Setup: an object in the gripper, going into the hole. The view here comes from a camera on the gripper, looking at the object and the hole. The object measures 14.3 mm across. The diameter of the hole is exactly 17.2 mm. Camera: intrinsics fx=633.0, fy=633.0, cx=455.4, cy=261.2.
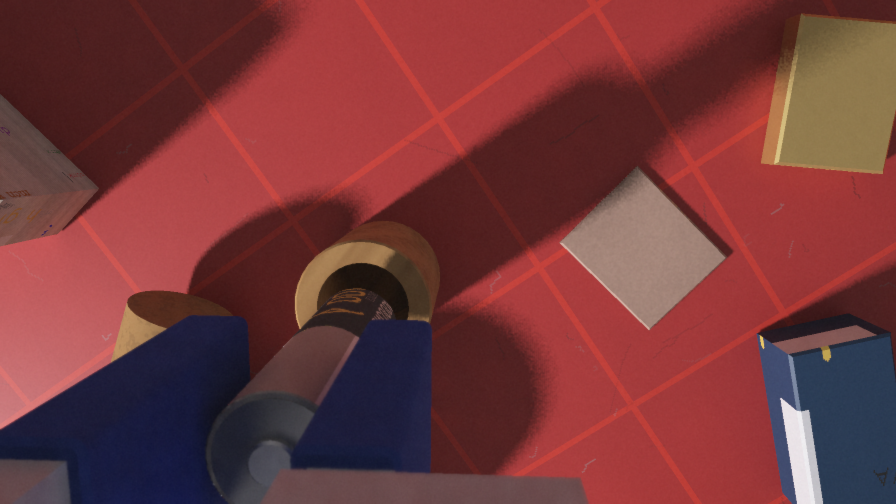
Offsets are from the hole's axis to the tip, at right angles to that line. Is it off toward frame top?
No
